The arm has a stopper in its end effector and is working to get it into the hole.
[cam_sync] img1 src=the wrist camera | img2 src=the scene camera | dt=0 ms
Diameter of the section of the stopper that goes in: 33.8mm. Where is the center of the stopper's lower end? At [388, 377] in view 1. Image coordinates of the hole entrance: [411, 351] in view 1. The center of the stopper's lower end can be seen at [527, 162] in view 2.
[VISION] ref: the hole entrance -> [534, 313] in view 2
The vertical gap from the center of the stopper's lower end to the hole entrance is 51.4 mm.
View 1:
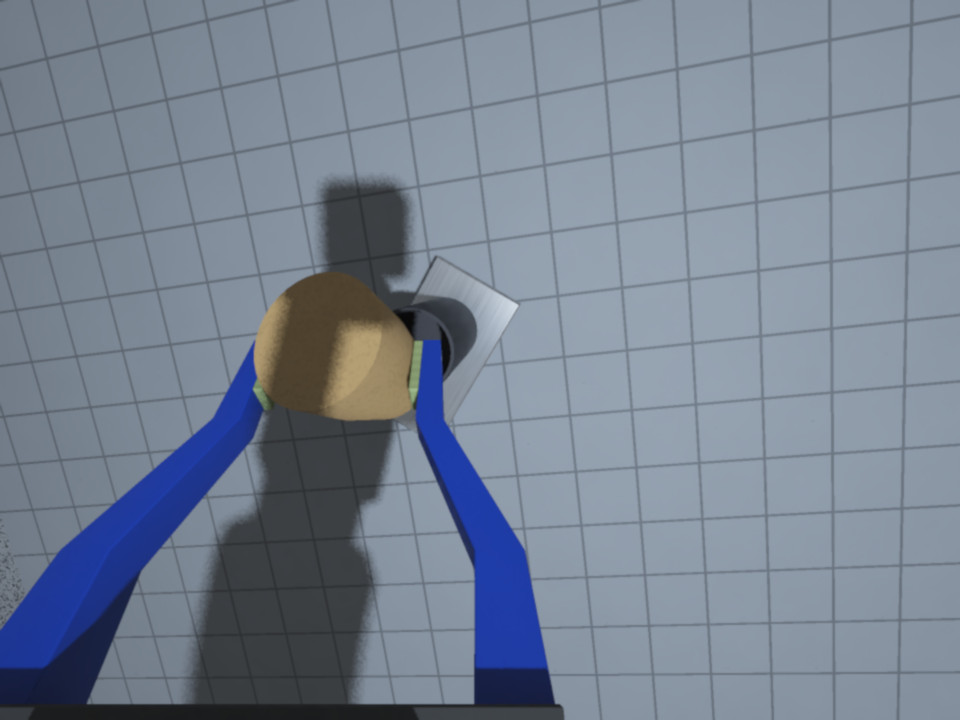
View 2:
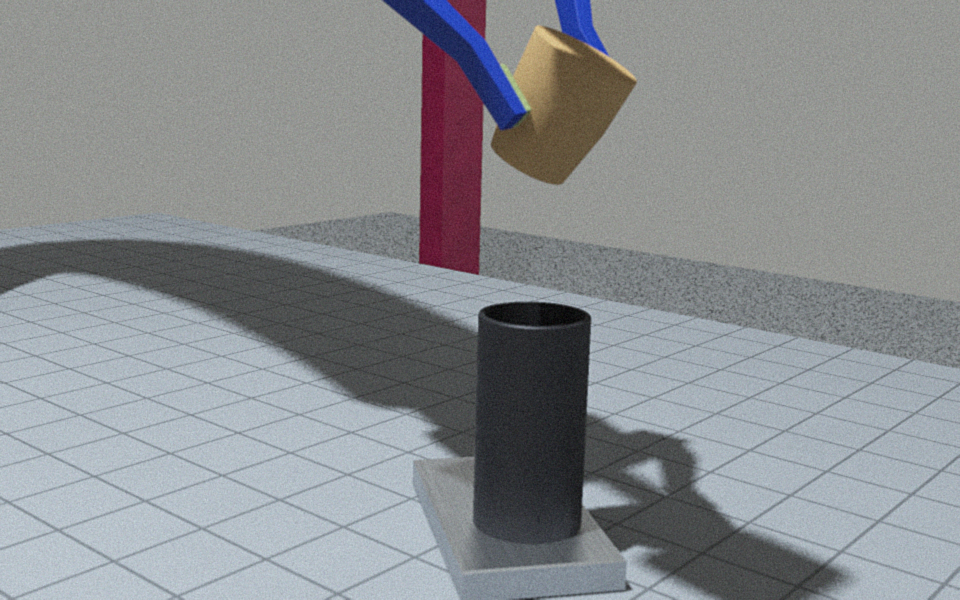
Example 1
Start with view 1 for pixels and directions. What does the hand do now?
Swing the stopper's back end 10° to the right and 26° toward the bottom of the picture, pivoting on its leading end. Shift the stopper 6.4 mm to the left. Then guide it straight in.
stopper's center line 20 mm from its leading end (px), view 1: [356, 360]
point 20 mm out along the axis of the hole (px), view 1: [397, 360]
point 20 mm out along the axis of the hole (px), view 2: [536, 255]
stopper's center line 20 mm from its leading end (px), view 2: [557, 108]
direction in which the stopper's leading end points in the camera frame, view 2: [-0.45, 0.81, 0.39]
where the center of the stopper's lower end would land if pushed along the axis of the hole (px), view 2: [522, 316]
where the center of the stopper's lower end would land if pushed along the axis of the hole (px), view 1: [425, 351]
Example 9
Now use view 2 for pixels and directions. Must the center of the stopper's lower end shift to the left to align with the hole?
no
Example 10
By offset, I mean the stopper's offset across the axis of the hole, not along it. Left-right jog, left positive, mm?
-4.2 mm
